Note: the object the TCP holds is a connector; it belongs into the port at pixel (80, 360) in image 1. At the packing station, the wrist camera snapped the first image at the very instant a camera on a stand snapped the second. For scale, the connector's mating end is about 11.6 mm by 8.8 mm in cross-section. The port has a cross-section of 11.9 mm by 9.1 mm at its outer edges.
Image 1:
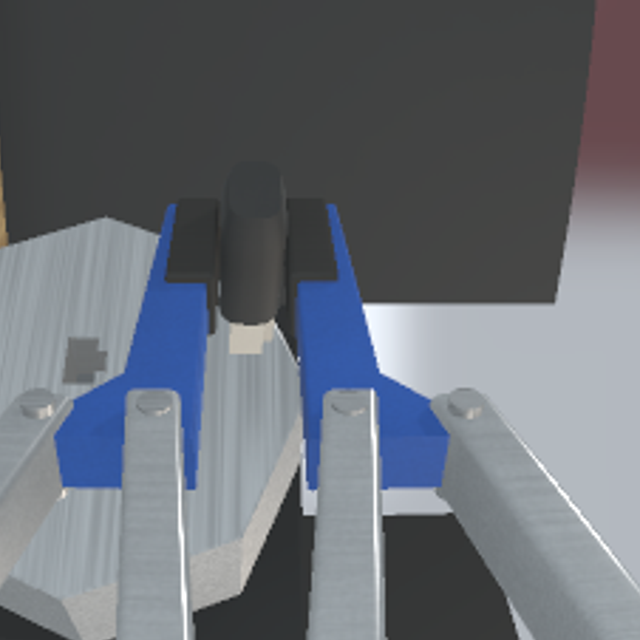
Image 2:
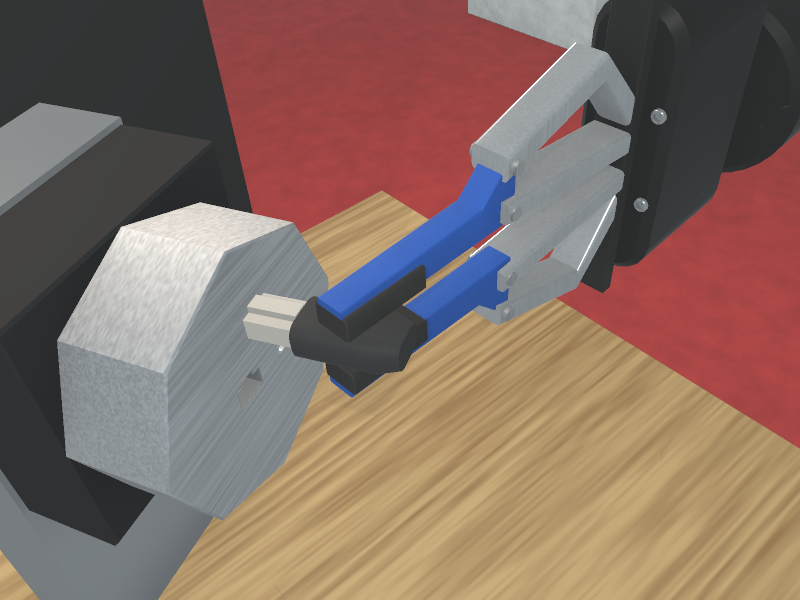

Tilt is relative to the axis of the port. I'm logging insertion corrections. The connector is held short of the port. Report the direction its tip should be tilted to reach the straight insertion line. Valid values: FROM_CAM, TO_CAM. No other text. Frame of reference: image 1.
TO_CAM
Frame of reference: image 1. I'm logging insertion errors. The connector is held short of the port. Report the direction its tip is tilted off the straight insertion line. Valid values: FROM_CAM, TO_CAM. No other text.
FROM_CAM
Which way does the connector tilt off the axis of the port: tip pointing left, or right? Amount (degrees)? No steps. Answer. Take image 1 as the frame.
Left, 1°
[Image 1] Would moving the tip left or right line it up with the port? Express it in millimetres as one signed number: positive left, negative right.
35.4
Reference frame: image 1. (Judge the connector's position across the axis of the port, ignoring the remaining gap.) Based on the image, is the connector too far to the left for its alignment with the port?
No
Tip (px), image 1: (245, 330)
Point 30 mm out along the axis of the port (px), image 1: (60, 276)
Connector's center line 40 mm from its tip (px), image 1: (254, 207)
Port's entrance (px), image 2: (250, 388)
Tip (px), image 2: (255, 315)
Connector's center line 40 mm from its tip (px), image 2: (390, 343)
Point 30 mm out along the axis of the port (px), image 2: (336, 414)
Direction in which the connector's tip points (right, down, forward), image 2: [-0.93, -0.18, 0.32]
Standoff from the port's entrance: 10.5 mm
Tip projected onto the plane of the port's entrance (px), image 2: (222, 306)
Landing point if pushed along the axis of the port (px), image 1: (244, 358)
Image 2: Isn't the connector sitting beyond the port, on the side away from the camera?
No
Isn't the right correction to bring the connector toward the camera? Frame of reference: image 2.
No
